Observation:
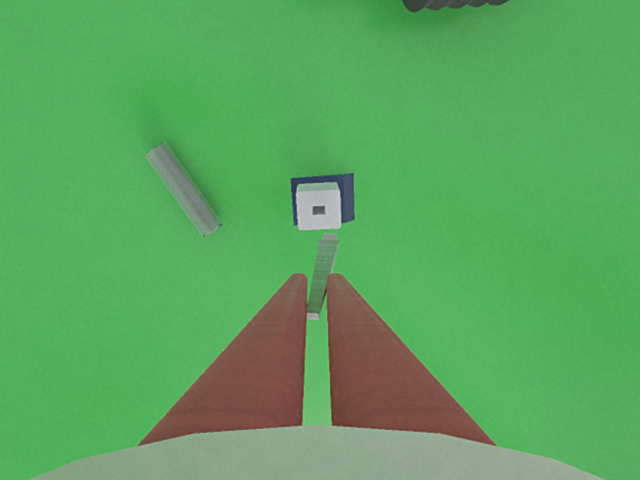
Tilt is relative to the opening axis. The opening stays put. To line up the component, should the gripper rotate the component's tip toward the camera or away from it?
Rotate the tip 13° away from the camera.
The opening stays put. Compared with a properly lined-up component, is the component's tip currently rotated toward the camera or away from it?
The tip is rotated 13° toward the camera.
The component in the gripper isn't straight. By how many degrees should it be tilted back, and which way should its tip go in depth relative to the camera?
13°, tip away from the camera
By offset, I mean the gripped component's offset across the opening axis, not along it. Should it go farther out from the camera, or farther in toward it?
Farther in toward the camera, 8.2 mm.
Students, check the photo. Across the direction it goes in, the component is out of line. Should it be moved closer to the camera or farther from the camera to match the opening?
Closer
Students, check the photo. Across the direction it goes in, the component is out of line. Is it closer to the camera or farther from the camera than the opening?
Farther
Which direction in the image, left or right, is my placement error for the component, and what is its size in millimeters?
Right, 3.0 mm
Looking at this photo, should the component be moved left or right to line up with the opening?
It should be moved left.
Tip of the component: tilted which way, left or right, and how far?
11° to the right
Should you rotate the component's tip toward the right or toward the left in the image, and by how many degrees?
Toward the left, 11°
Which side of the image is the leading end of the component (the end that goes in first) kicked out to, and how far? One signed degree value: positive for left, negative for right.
-11°
